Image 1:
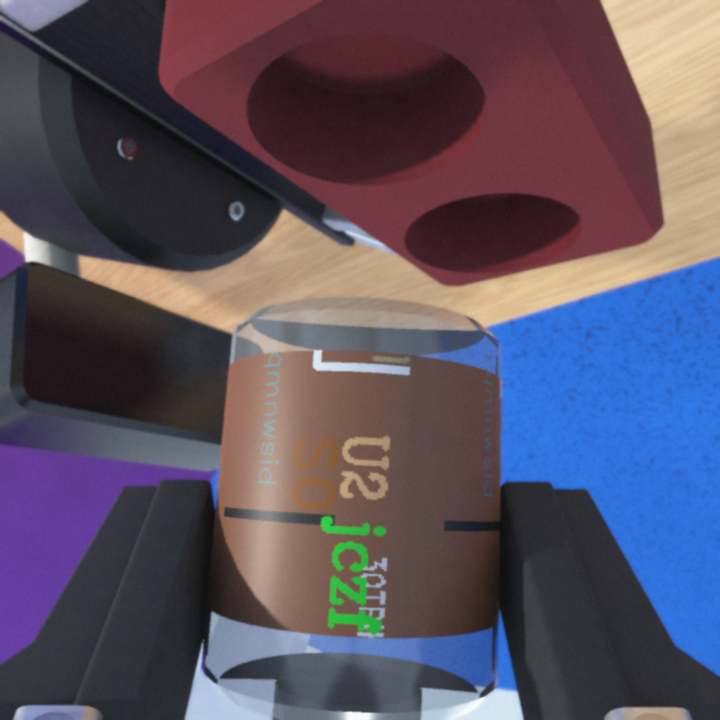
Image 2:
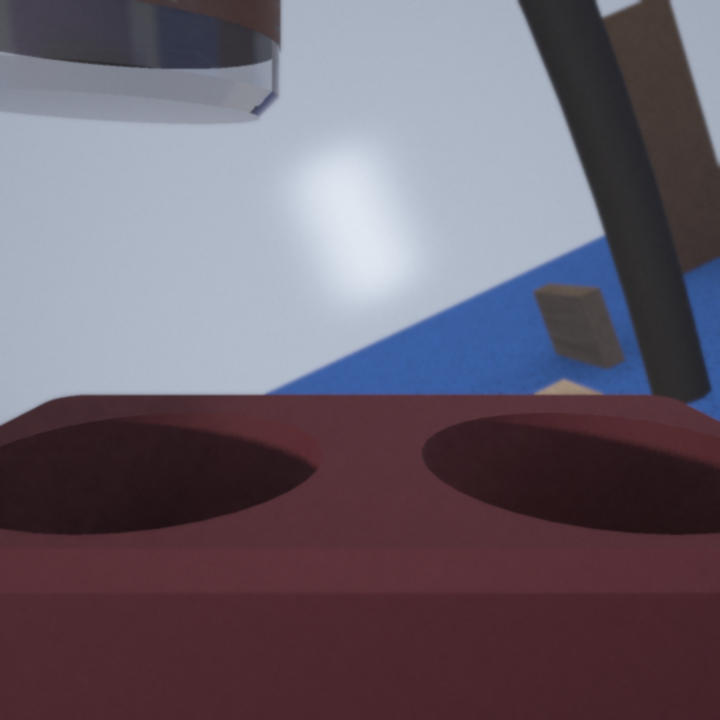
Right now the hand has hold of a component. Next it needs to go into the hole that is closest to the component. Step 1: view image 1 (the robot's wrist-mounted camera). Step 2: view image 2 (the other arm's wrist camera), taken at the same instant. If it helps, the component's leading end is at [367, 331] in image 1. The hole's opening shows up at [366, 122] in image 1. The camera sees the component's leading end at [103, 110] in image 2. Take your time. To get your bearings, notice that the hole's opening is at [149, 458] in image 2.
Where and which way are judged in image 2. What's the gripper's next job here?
Swing the component's tail end 5° farther from the camera, pivoting on its leading end. Shift the component 2 mm right and 3 mm closer to the camera. Then guide it straight in.
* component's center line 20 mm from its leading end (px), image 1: [359, 487]
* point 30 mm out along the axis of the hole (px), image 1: [365, 308]
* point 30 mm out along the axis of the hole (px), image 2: [130, 157]
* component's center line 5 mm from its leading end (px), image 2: [99, 54]
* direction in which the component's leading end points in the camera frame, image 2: [-0.04, 0.96, 0.26]
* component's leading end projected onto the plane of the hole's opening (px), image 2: [126, 450]
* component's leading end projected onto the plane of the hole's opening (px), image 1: [368, 104]

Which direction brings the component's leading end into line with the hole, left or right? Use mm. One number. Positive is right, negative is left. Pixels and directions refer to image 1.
0

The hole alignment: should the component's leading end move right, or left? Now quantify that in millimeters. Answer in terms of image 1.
0 mm
